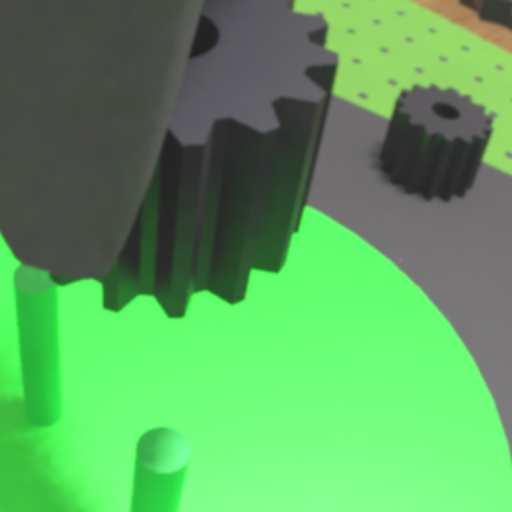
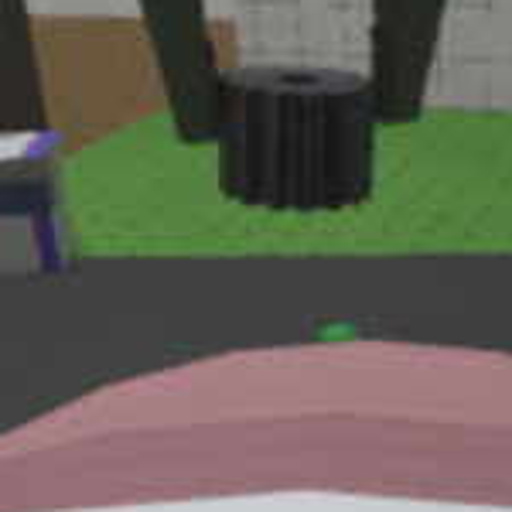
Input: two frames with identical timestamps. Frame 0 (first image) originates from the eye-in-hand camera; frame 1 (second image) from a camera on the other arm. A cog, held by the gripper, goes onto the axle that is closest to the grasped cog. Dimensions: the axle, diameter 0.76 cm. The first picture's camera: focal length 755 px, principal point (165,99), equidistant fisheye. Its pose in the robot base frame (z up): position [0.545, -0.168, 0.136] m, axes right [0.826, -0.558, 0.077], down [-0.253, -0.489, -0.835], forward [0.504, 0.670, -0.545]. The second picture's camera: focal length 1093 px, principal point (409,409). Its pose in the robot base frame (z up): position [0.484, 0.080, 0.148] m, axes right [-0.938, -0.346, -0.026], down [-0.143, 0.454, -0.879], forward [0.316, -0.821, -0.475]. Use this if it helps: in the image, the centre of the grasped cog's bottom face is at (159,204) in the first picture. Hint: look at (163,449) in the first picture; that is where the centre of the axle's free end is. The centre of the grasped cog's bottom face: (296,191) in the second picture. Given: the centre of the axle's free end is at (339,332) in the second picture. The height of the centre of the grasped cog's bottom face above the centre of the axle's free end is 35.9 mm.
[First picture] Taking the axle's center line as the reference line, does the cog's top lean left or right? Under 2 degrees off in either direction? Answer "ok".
ok
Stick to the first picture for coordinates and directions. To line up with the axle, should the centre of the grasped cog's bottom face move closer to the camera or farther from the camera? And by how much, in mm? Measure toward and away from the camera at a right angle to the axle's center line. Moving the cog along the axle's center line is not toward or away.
10 mm closer
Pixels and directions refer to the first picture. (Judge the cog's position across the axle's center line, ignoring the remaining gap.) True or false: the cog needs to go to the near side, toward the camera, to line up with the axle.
True
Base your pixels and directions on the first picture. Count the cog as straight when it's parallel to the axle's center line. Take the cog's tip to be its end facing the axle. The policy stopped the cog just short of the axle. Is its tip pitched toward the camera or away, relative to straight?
Its tip is pitched away from the camera.
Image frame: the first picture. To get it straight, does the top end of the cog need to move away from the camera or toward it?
Away
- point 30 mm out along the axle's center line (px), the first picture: (184,308)
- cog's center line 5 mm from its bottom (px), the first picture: (161,171)
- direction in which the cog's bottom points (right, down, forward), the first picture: [-0.05, 0.79, 0.61]
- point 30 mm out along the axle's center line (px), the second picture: (331,205)
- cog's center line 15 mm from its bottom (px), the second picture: (297,117)
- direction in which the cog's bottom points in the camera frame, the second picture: [-0.06, 0.89, 0.45]
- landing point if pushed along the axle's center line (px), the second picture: (308,348)
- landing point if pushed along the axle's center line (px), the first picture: (141,389)
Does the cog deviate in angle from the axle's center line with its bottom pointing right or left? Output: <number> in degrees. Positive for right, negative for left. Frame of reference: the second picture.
-5
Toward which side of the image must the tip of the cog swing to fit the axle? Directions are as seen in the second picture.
Right
